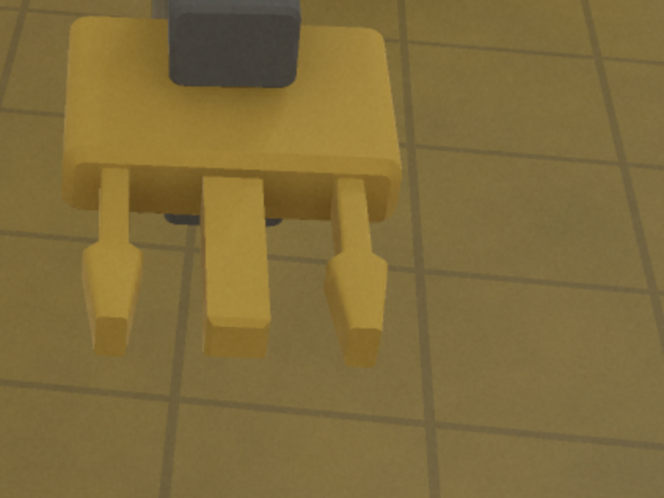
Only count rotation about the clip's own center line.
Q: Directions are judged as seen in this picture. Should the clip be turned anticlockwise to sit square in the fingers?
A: yes

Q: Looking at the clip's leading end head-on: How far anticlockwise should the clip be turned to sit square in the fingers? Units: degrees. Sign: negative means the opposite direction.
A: 2
